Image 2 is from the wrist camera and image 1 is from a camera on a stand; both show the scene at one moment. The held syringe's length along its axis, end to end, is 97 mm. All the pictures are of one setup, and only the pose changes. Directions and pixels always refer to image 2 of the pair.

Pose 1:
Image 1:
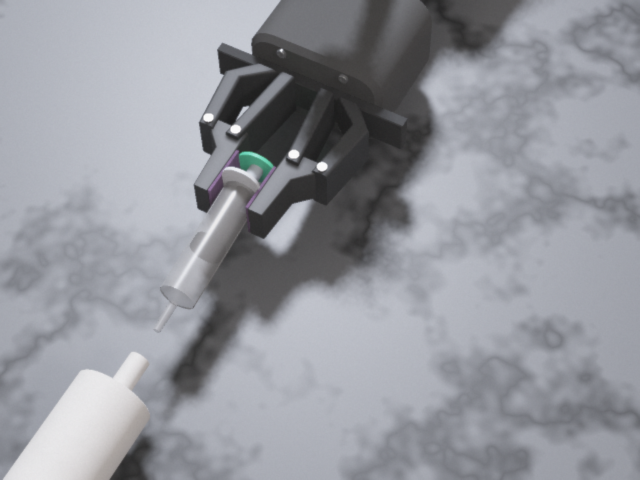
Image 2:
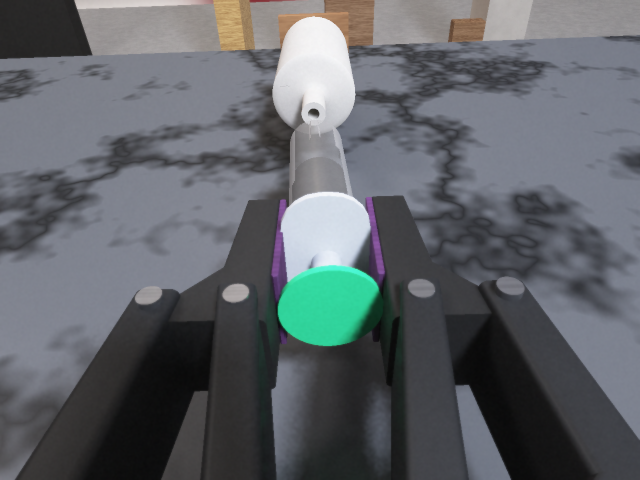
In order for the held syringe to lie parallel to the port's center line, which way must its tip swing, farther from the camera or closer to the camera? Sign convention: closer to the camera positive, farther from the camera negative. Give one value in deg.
1.6

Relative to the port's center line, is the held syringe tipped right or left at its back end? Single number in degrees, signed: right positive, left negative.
2.3

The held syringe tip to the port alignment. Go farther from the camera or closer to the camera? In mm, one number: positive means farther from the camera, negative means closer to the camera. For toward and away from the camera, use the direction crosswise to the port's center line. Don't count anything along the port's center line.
2

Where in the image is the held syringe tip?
(314, 123)

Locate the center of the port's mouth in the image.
(313, 113)

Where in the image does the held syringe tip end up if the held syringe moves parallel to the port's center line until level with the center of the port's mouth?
(314, 108)

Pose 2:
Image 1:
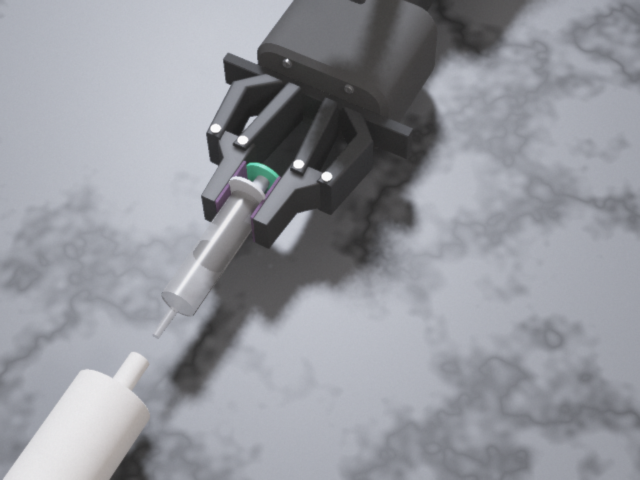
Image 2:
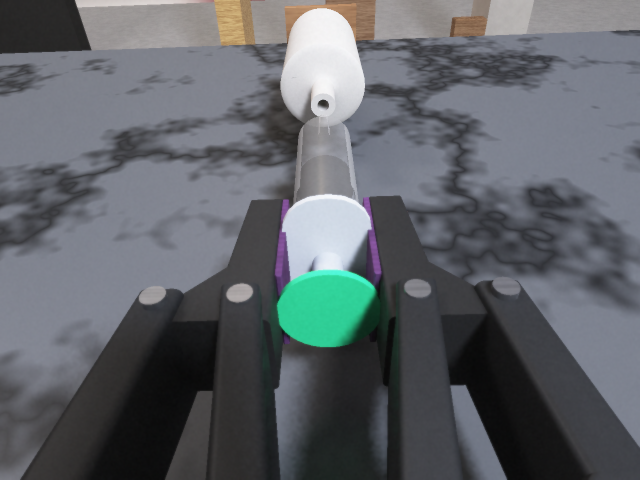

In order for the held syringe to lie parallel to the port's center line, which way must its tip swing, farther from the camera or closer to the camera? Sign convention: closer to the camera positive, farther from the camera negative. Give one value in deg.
0.0

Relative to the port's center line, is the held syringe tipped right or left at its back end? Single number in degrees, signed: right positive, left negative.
0.0

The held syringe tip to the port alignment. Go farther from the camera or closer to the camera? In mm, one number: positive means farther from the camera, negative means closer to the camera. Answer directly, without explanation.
0

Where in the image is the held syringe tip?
(323, 118)

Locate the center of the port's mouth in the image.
(323, 105)

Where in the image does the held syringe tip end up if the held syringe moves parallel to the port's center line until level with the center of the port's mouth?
(323, 105)

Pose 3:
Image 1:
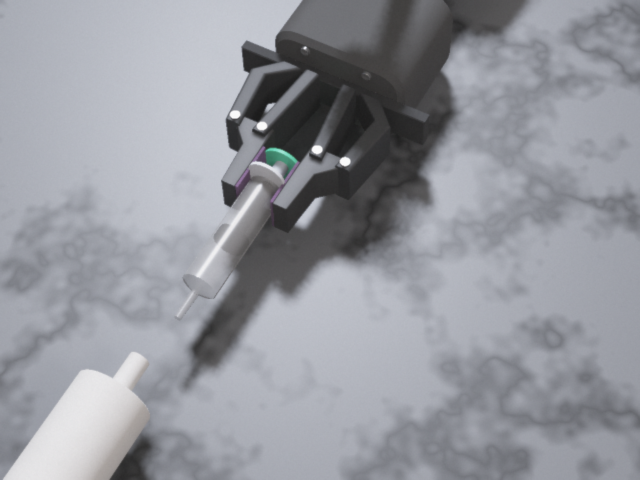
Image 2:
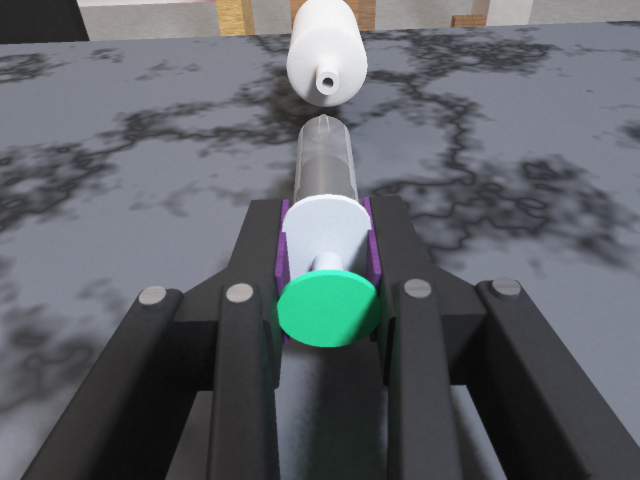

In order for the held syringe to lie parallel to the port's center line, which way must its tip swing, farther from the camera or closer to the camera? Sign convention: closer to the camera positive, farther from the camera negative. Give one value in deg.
0.0

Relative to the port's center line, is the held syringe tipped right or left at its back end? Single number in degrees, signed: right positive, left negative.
0.0

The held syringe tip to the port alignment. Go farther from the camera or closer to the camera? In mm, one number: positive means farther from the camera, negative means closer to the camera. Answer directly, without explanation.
-4

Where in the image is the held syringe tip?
(323, 118)

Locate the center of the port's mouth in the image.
(327, 83)

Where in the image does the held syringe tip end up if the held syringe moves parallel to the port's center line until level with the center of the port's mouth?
(322, 92)

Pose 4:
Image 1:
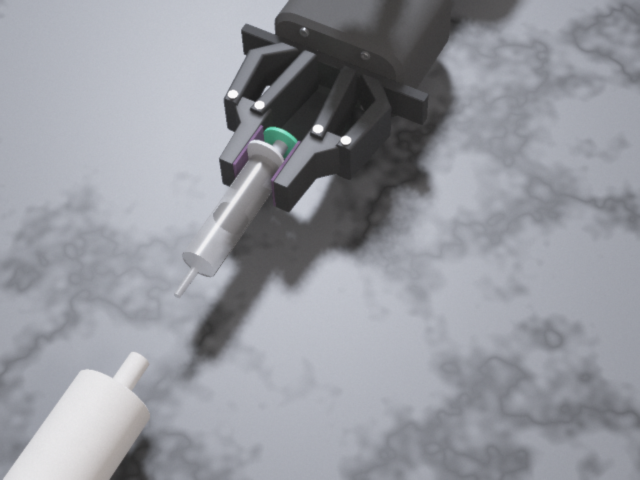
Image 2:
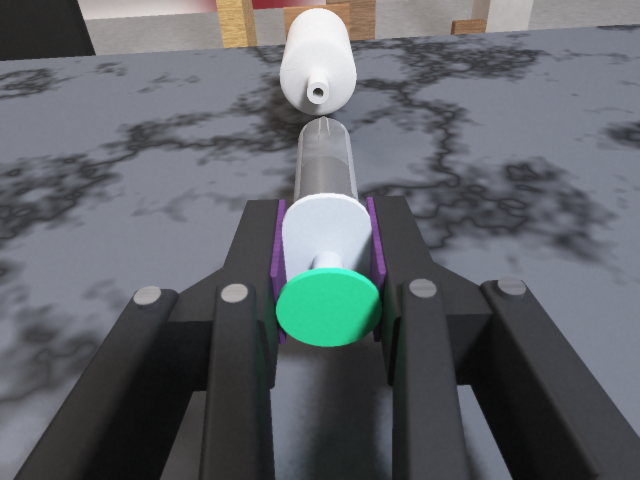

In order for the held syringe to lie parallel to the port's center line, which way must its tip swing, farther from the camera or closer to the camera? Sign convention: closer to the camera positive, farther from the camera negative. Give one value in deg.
0.0

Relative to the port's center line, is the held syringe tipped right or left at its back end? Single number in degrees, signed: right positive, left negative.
0.0

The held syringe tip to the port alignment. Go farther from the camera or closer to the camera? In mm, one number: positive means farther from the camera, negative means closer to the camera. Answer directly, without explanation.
1

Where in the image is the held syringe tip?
(323, 120)

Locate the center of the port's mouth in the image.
(318, 93)

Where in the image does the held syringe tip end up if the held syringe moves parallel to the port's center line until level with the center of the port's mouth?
(322, 89)
